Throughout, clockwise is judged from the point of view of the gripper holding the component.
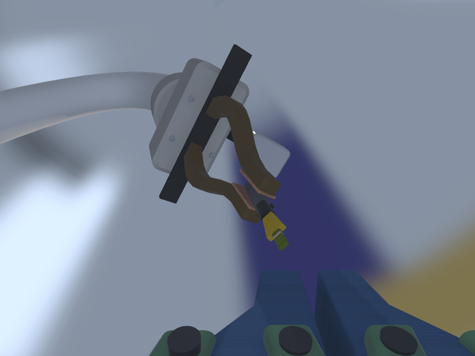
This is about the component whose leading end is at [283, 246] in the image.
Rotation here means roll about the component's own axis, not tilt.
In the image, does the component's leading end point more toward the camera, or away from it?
toward
